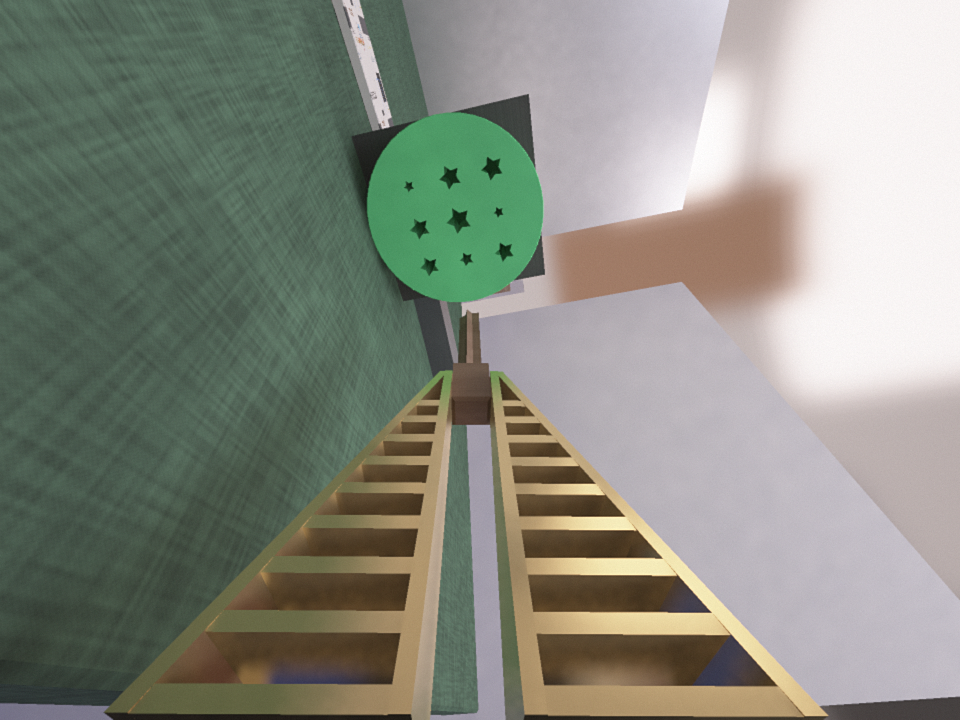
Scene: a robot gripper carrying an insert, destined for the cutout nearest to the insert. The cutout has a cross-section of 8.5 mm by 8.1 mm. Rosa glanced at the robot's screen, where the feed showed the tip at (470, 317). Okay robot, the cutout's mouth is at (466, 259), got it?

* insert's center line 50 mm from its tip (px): (471, 397)
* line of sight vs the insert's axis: 28°
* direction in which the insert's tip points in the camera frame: [-0.01, -0.57, 0.82]
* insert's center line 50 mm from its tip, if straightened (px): (469, 388)
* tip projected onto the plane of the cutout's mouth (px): (470, 260)

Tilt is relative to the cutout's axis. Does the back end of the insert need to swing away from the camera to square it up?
No

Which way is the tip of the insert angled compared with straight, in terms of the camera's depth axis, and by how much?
Toward the camera, 4°

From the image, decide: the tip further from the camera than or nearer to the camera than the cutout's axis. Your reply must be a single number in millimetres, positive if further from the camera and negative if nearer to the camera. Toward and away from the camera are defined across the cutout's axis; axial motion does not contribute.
1.0

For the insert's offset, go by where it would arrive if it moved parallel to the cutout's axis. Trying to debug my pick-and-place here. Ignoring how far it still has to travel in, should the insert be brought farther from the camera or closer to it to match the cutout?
Closer

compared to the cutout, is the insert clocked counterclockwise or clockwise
clockwise
